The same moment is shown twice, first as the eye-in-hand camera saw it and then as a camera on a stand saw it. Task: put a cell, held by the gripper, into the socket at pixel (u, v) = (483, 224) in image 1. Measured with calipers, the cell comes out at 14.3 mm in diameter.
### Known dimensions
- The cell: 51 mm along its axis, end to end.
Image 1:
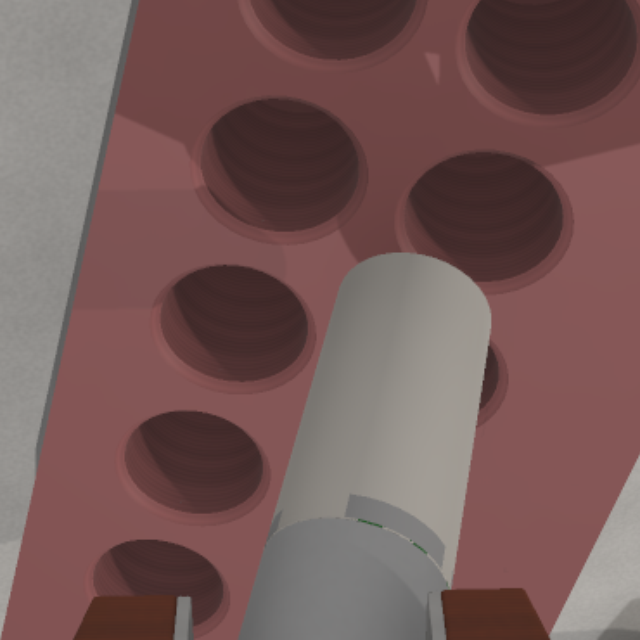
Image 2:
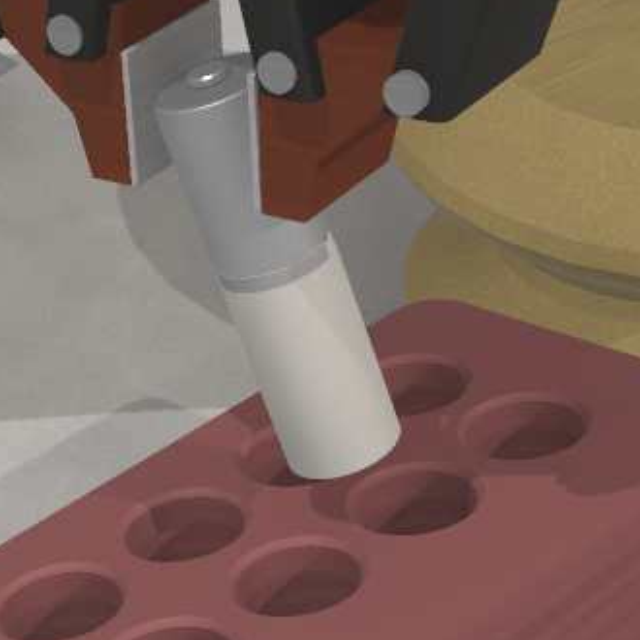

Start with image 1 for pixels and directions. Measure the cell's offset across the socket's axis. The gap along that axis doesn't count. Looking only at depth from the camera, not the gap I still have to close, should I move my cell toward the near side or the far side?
Toward the near side.
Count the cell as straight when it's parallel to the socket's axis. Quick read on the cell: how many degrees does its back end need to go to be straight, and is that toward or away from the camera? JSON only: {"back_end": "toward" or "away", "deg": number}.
{"back_end": "toward", "deg": 5}
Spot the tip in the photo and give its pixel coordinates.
[414, 308]
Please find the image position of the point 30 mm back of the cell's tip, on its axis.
[350, 599]
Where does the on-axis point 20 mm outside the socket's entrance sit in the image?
[491, 371]
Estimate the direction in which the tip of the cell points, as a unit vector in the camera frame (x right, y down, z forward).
[0.22, -0.51, 0.83]
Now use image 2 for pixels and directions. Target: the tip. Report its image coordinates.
[344, 447]
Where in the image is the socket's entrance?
[414, 497]
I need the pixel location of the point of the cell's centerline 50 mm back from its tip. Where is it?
[209, 79]
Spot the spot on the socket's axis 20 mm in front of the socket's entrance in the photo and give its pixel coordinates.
[393, 354]
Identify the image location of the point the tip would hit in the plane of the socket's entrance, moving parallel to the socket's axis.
[353, 503]
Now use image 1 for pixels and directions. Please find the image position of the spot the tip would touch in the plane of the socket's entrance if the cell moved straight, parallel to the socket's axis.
[415, 253]
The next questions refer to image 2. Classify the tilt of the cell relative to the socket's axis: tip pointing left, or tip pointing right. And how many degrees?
right, 10°
